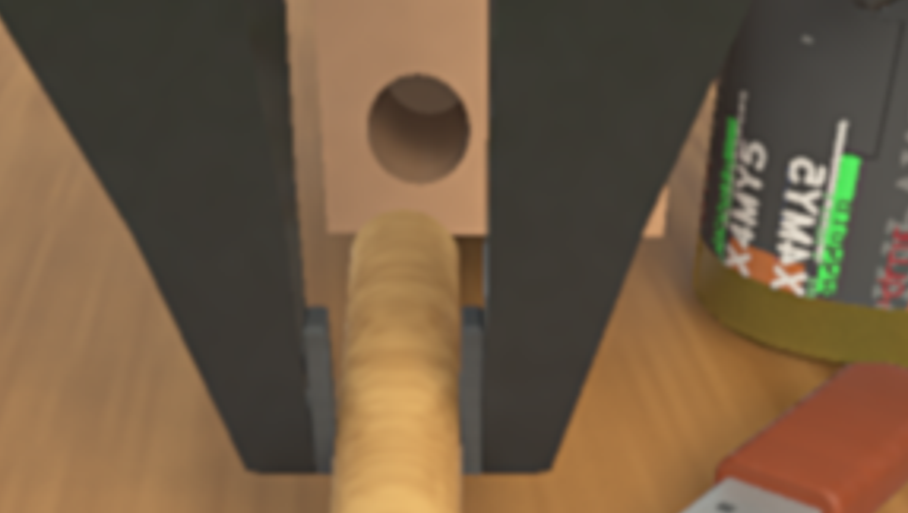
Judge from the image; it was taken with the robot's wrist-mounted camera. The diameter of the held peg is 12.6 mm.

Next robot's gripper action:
Tilt the held peg's back end 3° left and 10° to the near side, pivoting on its leading end. Move the held peg 4.1 mm to the near side. Then slide it straight in.
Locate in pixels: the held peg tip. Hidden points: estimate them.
[405, 255]
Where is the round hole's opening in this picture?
[418, 130]
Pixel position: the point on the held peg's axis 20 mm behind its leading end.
[401, 358]
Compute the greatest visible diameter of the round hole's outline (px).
112 px
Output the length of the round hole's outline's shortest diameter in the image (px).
104 px
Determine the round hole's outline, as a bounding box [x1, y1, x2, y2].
[366, 73, 470, 184]
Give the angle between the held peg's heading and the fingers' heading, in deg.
90°
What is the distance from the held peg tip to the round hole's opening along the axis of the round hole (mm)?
32.9 mm
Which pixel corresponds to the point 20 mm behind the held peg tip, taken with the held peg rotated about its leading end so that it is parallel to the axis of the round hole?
[395, 326]
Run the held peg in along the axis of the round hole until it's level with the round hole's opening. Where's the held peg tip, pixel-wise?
[417, 162]
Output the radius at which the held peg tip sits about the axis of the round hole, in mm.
4.1 mm
